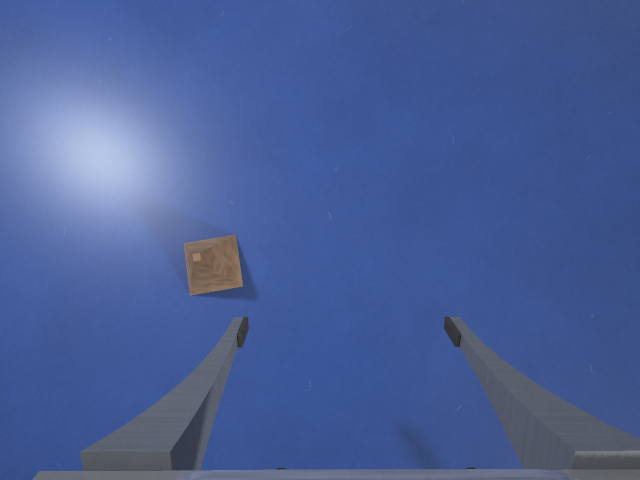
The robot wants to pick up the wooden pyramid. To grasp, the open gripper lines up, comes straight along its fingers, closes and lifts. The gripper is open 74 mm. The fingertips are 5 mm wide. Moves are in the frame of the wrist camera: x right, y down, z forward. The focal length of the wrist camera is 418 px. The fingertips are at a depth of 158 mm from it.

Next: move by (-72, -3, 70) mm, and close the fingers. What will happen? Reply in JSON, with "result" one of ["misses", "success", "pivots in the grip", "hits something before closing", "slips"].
{"result": "misses"}

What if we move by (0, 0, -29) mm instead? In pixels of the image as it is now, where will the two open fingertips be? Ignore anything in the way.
(233, 340) and (471, 340)

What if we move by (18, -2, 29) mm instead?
(299, 306) and (464, 305)

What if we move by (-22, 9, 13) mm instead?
(199, 338) and (380, 338)

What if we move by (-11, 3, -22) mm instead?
(201, 344) and (429, 343)

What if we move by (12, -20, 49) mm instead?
(288, 262) and (437, 262)

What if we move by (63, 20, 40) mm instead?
(396, 348) and (551, 348)

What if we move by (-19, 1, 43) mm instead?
(225, 306) and (378, 306)
